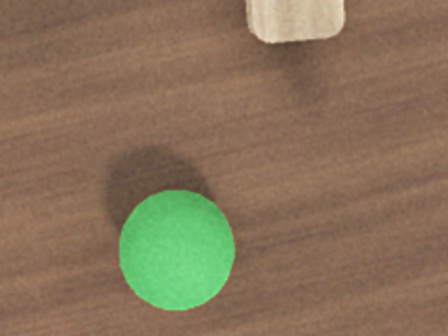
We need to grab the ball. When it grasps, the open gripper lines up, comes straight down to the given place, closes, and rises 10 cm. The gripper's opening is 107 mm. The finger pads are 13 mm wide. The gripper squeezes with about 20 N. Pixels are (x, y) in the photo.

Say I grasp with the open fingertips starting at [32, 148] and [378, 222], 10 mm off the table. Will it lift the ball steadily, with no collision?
No.
